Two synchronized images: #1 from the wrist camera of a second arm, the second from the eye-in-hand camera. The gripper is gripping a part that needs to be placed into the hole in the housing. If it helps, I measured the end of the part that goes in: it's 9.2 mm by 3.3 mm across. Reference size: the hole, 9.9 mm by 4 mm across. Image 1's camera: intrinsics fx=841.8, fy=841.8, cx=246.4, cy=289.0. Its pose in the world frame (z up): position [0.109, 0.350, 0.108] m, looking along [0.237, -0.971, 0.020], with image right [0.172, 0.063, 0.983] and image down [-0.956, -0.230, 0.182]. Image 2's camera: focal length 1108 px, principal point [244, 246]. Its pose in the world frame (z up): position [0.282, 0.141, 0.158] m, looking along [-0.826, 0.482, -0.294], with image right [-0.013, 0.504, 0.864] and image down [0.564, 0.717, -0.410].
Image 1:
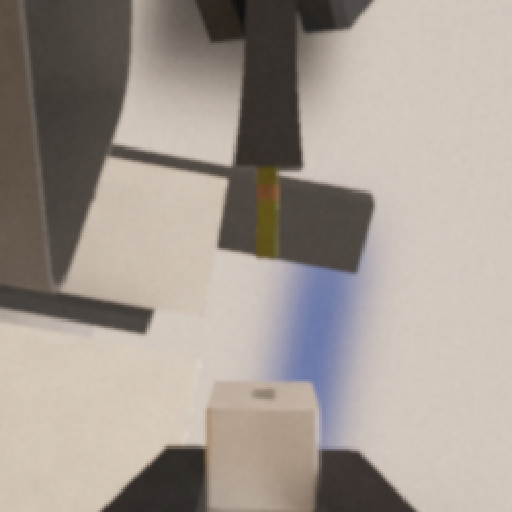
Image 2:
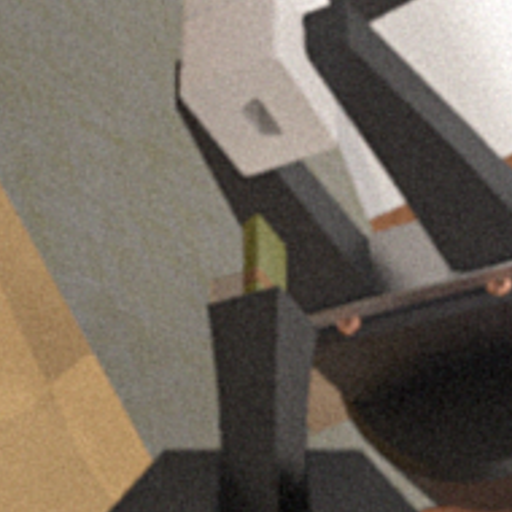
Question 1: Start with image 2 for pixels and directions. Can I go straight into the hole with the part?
Yes. It's lined up and straight, so push it straight in.
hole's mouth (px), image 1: [263, 394]
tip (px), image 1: [266, 258]
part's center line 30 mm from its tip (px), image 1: [269, 70]
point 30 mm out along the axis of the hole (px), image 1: [266, 210]
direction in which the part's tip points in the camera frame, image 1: [-0.02, 1.00, 0.07]
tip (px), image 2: [261, 232]
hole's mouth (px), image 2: [260, 119]
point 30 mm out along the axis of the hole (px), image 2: [260, 276]
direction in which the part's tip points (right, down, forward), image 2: [0.00, -0.81, 0.58]
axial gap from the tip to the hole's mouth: 22.3 mm
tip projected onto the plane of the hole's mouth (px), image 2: [261, 119]
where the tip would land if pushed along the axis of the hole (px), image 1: [264, 394]
